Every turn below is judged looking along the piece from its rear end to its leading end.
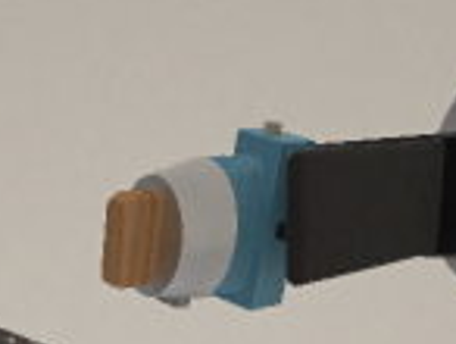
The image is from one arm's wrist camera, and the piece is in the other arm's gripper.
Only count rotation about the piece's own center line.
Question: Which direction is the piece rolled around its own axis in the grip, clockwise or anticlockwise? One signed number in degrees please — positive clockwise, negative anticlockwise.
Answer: -15.0
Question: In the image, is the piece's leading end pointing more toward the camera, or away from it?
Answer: toward
